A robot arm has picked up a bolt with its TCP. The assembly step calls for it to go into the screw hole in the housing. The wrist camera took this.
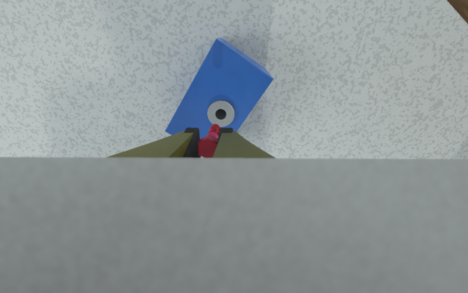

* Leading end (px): [215, 128]
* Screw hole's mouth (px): [220, 114]
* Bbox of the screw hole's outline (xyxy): [215, 108, 226, 119]
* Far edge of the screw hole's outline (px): [219, 119]
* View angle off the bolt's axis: 15.2°
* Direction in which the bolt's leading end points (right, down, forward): [0.01, -0.32, 0.95]
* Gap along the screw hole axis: 20.7 mm
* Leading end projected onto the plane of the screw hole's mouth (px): [218, 117]
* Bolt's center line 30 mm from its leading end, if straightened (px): [209, 151]

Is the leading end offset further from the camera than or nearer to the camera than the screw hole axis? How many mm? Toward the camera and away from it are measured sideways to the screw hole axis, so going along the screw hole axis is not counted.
Further, 2.4 mm

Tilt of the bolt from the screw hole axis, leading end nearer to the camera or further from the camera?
Further
